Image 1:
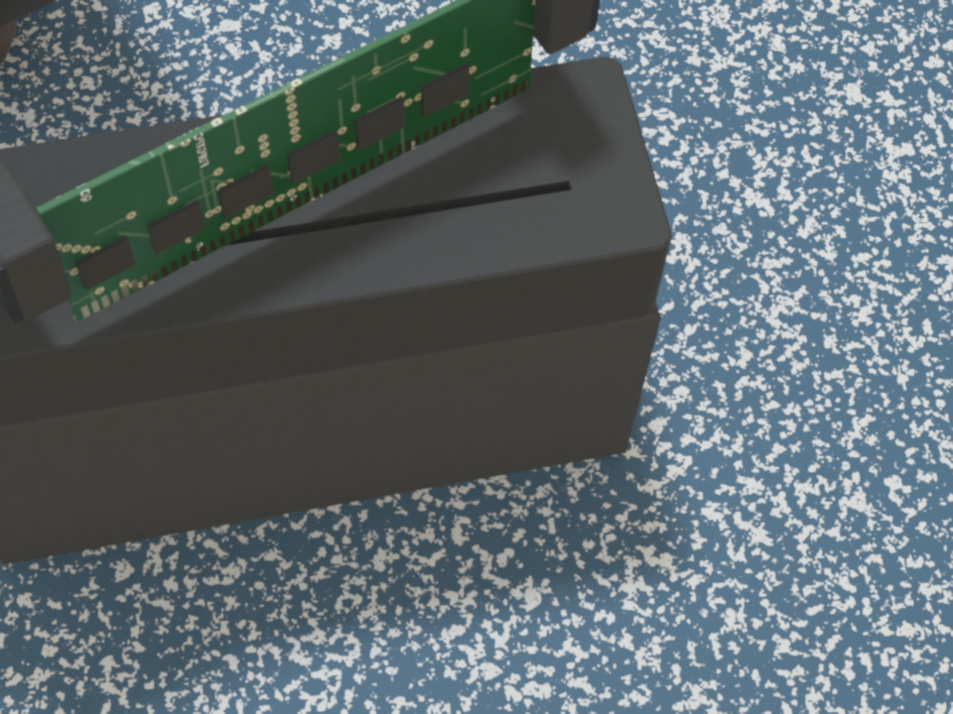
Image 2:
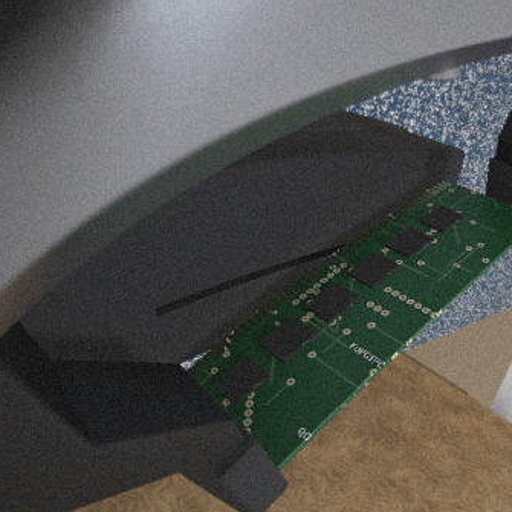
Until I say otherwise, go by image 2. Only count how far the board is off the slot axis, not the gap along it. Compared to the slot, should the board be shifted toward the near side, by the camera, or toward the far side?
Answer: Toward the far side, 2.2 mm.
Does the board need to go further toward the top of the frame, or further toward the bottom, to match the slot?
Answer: Further toward the bottom
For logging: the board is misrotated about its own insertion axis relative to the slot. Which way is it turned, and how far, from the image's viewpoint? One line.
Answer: counterclockwise 20.7 degrees
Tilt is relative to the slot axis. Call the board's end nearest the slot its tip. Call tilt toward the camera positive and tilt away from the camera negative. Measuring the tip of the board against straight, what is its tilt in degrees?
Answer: -2.1°
